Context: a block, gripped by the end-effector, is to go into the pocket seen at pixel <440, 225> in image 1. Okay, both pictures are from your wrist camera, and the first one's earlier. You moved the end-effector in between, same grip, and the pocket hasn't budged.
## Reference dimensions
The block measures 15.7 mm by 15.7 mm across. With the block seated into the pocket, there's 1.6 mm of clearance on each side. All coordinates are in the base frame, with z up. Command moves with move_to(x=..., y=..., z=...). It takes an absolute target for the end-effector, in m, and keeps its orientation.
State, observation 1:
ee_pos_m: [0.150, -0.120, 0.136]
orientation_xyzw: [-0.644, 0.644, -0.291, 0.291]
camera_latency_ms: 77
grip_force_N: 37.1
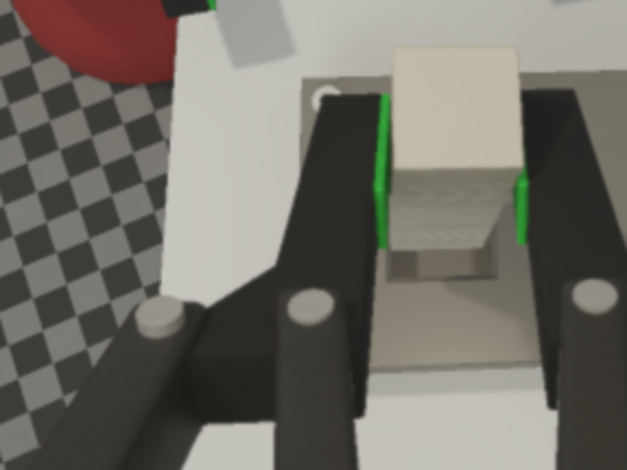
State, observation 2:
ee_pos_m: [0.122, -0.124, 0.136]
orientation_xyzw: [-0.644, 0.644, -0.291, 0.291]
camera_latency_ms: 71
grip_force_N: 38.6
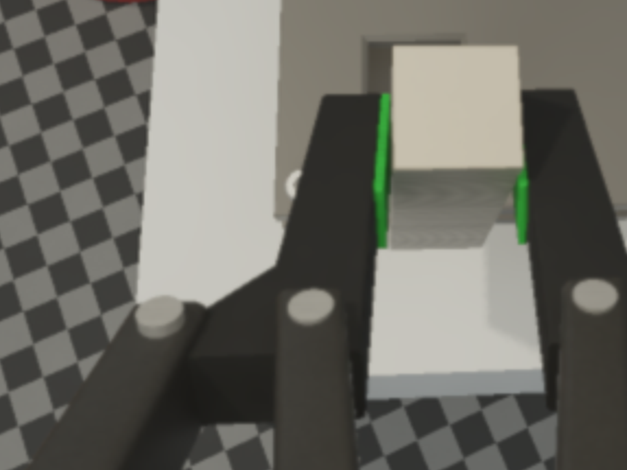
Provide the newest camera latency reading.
71 ms
